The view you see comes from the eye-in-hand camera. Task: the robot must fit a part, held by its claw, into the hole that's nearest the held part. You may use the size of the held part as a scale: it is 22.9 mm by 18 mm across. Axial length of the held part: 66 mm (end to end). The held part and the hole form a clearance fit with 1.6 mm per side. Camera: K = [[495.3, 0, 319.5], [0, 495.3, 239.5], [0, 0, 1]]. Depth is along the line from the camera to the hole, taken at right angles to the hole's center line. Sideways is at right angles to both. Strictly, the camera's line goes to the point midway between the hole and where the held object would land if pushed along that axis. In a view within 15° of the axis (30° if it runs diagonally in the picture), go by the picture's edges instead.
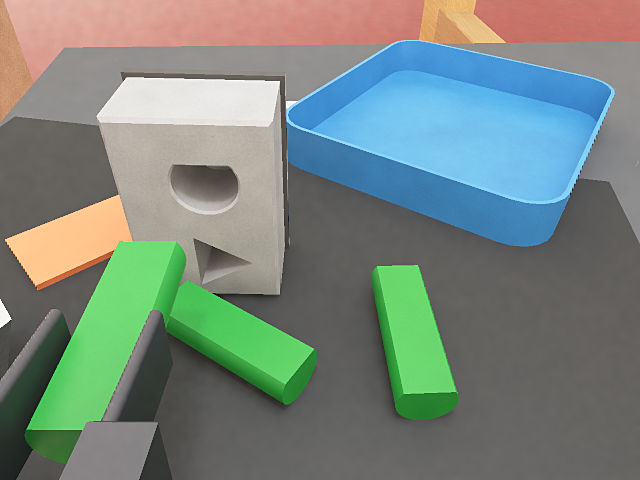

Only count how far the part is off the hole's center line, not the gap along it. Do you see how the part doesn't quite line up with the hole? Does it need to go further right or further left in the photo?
It needs to go further right.

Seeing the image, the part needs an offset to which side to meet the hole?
The right

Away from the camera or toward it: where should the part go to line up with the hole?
Toward it

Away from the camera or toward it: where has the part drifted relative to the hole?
Away from it

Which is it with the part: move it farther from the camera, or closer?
Move it closer to the camera, 9.0 mm.
